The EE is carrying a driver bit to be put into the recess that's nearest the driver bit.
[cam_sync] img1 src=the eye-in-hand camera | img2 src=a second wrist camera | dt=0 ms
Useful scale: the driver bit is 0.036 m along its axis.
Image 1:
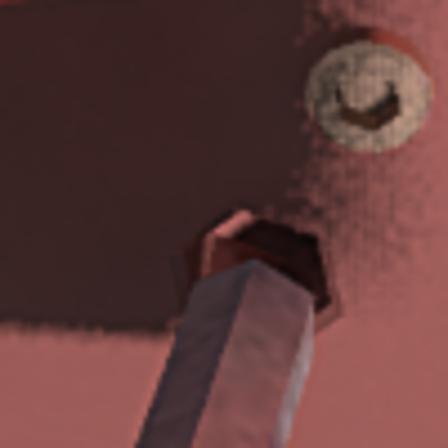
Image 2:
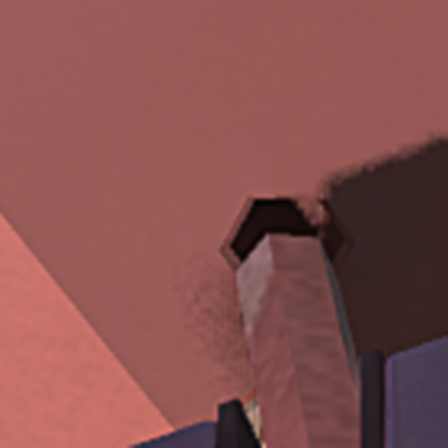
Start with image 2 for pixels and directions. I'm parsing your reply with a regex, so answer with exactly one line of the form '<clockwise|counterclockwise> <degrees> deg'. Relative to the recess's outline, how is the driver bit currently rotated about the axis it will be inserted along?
clockwise 12.1 deg

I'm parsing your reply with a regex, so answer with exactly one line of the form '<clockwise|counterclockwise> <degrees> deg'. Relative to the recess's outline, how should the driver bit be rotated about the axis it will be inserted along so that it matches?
counterclockwise 12.1 deg

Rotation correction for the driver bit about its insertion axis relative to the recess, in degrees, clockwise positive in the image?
-12.1

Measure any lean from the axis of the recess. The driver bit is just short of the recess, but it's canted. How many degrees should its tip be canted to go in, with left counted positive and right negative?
-5.1°
